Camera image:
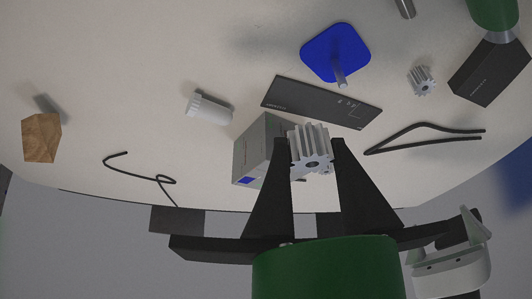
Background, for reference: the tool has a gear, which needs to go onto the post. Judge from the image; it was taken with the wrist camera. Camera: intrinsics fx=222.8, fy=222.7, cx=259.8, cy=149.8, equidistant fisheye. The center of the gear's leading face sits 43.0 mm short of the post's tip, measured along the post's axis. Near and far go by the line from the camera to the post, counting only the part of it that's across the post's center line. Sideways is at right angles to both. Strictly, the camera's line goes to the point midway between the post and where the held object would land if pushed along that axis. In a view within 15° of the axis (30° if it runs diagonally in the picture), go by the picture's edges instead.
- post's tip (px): (343, 86)
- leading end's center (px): (306, 134)
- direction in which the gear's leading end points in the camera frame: [-0.05, -0.87, 0.49]
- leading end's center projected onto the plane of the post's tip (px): (298, 81)
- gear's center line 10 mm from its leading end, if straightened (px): (309, 150)
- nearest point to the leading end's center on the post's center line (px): (358, 137)
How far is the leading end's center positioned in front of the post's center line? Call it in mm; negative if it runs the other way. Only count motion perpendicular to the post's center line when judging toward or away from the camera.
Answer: +15
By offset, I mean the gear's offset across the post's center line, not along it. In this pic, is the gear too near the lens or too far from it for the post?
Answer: Too near
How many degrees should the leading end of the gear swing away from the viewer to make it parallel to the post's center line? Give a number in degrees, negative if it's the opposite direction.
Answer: +1
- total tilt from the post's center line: 3°
